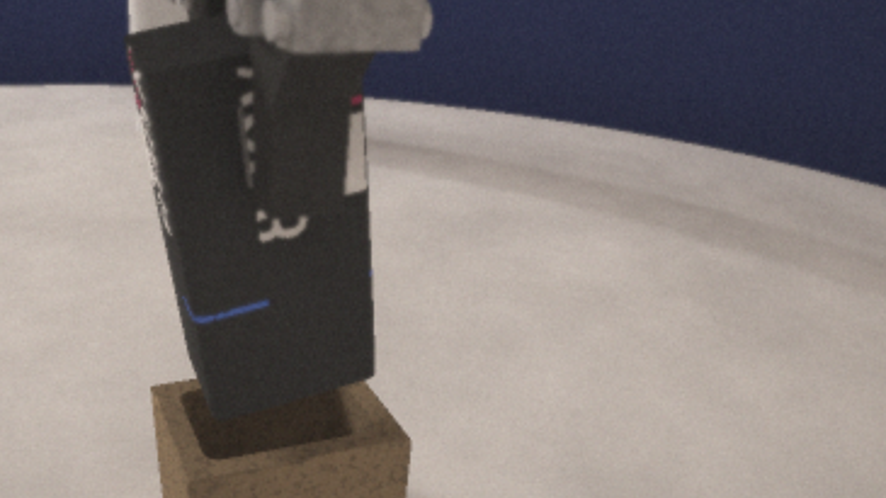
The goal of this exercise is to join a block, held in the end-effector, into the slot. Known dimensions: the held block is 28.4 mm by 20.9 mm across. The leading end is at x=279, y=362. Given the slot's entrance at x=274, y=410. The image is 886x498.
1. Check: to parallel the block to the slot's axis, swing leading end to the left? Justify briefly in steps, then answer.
Leading end at x=279, y=362
50 mm back along its center line: x=243, y=85
If it were straight, that would be at x=277, y=69
The difference has a component of 32.9 px to the left
At about 7.01 px/mm, that's 32.9 / 7.01 = 4.7 mm
Its top leans asin(4.7 / 50) = 5° that way, so its leading end points to the right
Final answer: Yes

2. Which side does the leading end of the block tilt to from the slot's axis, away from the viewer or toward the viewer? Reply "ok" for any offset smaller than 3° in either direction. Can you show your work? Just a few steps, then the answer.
If it were straight, the block would be seen about 60° from end-on
It's seen about 51° from end-on
Its top leans 60 - 51 = 9° toward the viewer, so its leading end points away from the viewer
Final answer: Away

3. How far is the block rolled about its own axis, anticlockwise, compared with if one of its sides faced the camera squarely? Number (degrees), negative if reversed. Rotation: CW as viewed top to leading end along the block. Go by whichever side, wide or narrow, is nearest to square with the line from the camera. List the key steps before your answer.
Across its leading end, its midline runs from x=199, y=384 to x=355, y=340
Square to the camera, that would run from x=197, y=372 to x=360, y=351
So it's rolled about 13° anticlockwise
Final answer: 13
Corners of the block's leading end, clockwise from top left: x=186, y=349, x=334, y=309, x=379, y=376, x=215, y=423
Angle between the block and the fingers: 11°
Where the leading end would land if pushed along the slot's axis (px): x=279, y=410
